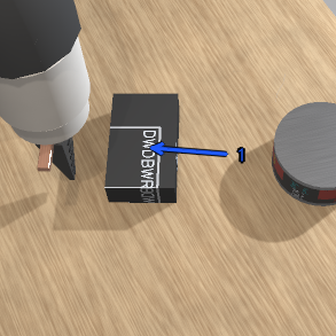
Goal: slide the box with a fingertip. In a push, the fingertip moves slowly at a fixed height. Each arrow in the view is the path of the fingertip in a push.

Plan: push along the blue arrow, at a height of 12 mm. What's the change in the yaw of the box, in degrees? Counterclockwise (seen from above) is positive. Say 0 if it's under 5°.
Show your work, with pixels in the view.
The push goes from (225, 154) to (152, 148).
In the view, it goes mostly left.
The center of mass is at (144, 147).
The push's line passes through the center of mass.
Pushing left, through the center of mass, slides it with almost no turn.
Answer: 0
